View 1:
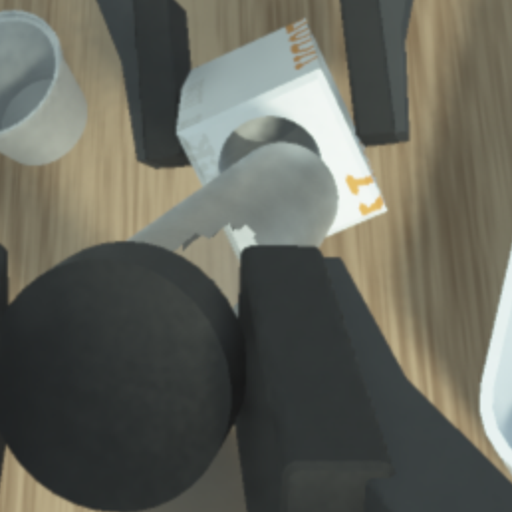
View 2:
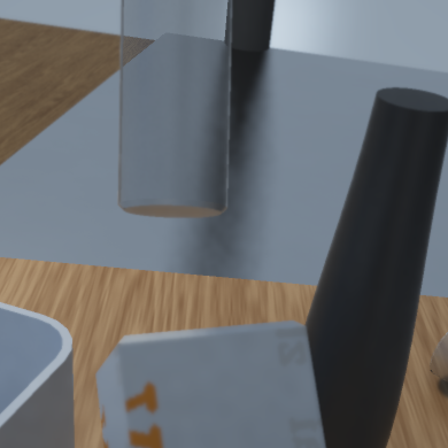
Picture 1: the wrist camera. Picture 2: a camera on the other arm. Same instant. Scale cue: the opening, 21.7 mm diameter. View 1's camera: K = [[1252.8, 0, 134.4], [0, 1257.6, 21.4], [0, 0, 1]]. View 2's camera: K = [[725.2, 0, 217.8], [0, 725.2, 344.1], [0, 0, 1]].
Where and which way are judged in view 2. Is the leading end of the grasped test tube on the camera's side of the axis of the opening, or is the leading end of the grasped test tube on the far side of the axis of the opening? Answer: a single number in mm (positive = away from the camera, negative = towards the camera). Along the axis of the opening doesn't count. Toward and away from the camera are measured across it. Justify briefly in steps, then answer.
View 2: tip at (172, 211), opening at (201, 341)
View 1: tip at (284, 196), opening at (270, 166)
Let g be the gap along the axis, d the offset away from view 2's camera, and s the offset to the right in view 2
s ≈ -2.1 mm
In view 2 it looks 25.1 mm out along the axis: 0.99 g - 0.16 d = 25.1
In view 1 it looks 6.0 mm out along the axis: 0.31 g + 0.95 d + 0.06 s = 6.0
Solving: g = 25.1 mm, d = -1.7 mm
Final answer: -1.7
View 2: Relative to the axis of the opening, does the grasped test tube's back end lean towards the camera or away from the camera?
towards
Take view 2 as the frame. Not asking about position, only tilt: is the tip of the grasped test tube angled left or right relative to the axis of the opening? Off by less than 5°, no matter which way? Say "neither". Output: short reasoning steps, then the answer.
Tip at (172, 211)
30 mm back along its center line: (175, 51)
If it were straight, that would be at (152, 66)
The difference has a component of 24.7 px right
At about 5.2 px/mm, that's 24.7 / 5.2 = 4.8 mm
Its back end leans asin(4.8 / 30) = 9° that way, so its tip points left
Final answer: left
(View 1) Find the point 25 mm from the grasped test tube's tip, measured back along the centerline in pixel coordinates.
(262, 219)
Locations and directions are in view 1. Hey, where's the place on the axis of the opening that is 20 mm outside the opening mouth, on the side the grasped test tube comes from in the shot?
(274, 198)
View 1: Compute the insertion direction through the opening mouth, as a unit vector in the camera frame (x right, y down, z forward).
[0.07, -0.20, 0.98]
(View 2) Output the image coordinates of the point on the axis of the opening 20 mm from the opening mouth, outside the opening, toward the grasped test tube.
(187, 239)
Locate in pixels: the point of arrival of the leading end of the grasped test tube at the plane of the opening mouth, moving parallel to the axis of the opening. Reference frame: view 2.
(190, 341)
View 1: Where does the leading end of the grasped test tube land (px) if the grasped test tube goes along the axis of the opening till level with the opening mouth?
(278, 156)
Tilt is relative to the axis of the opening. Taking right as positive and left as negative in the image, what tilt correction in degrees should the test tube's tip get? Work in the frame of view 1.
-10°
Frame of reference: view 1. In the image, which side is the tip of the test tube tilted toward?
Right
